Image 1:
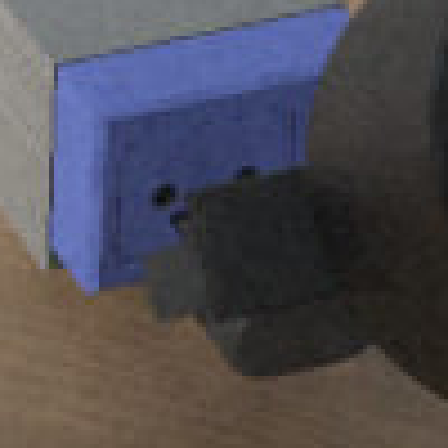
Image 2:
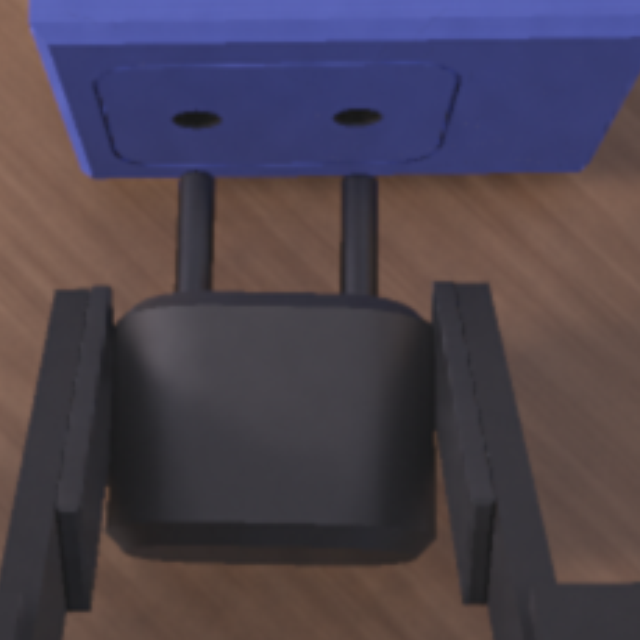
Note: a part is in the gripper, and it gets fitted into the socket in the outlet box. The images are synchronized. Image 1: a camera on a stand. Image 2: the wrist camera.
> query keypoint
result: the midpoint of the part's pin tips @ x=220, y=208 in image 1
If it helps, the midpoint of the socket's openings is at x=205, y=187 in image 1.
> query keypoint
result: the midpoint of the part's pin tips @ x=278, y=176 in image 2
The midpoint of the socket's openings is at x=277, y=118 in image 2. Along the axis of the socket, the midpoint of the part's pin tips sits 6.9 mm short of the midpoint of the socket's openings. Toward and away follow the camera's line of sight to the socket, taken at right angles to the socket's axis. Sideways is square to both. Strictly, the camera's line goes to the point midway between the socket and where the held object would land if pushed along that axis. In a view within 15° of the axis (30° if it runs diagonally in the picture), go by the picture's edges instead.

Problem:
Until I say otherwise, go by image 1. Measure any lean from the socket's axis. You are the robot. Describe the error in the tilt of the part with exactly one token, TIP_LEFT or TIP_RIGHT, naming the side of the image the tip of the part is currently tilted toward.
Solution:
TIP_RIGHT
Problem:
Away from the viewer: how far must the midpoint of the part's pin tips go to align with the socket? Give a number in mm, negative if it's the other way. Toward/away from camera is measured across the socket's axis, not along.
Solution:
-0.8
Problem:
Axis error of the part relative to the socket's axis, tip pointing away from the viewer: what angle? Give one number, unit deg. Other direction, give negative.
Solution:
1
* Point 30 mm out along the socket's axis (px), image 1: x=271, y=265
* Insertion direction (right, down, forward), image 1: [-0.33, -0.50, 0.80]
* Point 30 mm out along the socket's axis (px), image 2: x=281, y=367
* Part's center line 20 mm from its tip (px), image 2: x=275, y=342
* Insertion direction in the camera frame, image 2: [-0.02, -0.96, 0.28]
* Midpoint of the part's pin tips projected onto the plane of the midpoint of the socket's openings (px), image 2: x=277, y=121
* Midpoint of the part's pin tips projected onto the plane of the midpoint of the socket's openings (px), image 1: x=205, y=191
